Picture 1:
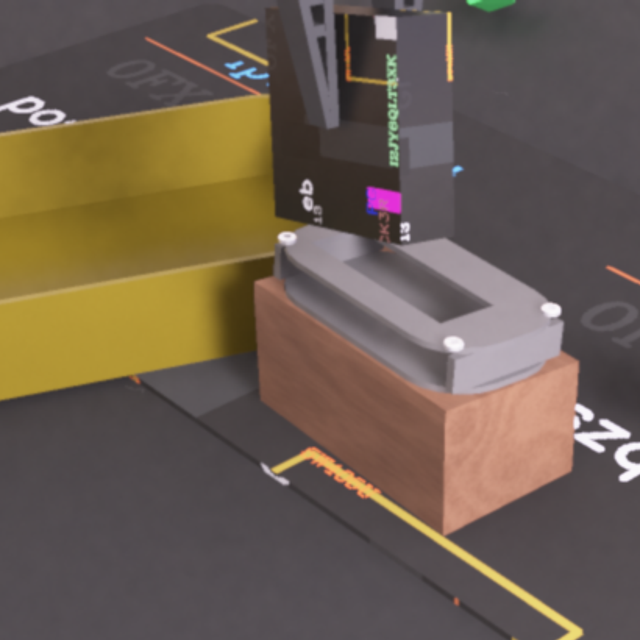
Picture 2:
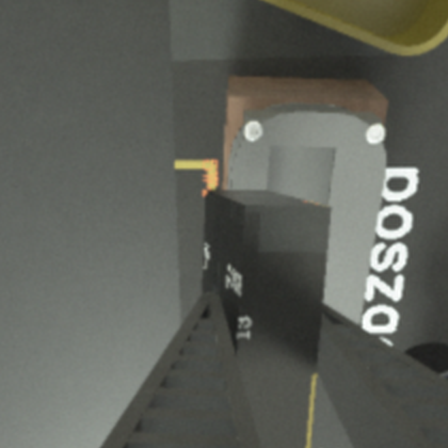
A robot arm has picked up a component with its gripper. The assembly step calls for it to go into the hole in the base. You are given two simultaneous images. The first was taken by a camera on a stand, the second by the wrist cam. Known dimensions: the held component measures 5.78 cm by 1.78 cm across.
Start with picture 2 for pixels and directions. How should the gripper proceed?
Swing the component's rear end 10 deg to the left and 12 deg further from the camera, pivoting on its leading end. Move the component 21.9 mm to the right. Then guide it straight in.
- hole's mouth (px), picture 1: (400, 273)
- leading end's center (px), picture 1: (361, 226)
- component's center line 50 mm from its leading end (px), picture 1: (355, 38)
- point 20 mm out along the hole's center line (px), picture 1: (404, 209)
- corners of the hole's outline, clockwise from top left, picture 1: (311, 242), (363, 227), (493, 305), (440, 323)
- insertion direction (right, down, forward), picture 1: [-0.07, 0.83, 0.55]
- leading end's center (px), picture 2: (231, 289)
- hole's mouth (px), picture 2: (292, 239)
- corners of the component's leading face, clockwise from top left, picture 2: (205, 188), (267, 190), (255, 381), (198, 381)
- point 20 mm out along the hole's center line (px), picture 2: (303, 265)
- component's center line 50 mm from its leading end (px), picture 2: (271, 334)
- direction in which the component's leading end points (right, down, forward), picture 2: [-0.09, -0.25, 0.97]
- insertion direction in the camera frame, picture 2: [0.01, -0.48, 0.88]
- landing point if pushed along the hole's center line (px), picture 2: (226, 258)
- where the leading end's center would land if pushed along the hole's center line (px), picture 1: (357, 300)
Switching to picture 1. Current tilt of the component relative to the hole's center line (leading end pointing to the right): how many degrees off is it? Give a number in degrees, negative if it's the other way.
5
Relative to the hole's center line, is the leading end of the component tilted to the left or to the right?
right
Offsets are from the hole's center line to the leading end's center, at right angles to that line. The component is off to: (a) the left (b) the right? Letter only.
a
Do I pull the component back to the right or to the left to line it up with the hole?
right
